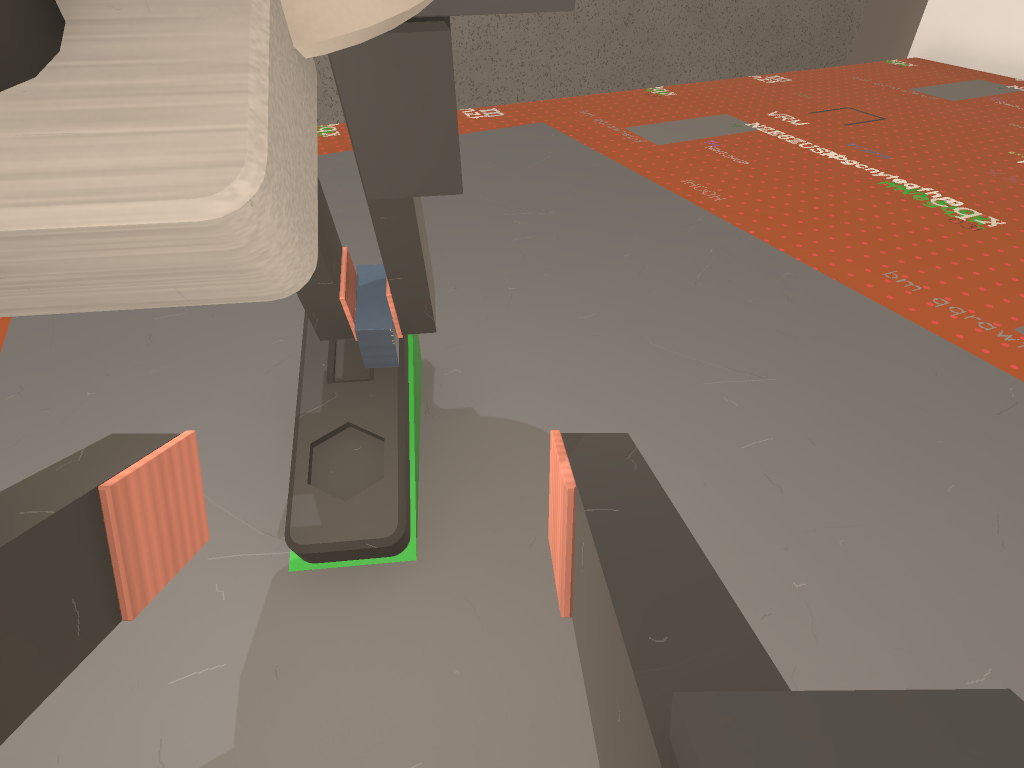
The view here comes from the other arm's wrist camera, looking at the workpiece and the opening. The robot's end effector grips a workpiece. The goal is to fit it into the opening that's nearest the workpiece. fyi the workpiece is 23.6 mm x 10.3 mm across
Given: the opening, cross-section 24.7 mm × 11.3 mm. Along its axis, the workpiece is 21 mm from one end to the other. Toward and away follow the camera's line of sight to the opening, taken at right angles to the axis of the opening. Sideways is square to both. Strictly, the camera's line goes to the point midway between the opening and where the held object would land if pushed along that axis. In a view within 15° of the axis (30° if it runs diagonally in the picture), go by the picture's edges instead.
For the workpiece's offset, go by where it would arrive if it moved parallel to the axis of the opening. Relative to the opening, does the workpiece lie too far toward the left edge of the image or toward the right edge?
It lies too far toward the right edge.

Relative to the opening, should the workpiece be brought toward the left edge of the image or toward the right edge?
It should be brought toward the left edge.

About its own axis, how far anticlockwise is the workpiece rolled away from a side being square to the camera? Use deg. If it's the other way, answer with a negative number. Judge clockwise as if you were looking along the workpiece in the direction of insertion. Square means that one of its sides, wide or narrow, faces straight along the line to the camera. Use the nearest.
-10

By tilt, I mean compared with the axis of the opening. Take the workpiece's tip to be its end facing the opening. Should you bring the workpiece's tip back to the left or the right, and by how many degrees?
The right, 2°

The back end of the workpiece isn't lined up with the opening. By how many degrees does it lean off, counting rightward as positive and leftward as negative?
+2°
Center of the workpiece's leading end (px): (382, 336)
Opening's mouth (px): (351, 344)
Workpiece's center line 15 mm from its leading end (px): (376, 307)
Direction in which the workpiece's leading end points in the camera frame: [-0.07, 0.49, 0.87]
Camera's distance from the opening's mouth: 19.9 cm
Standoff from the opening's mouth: 4.3 mm
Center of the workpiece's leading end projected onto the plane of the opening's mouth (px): (384, 343)
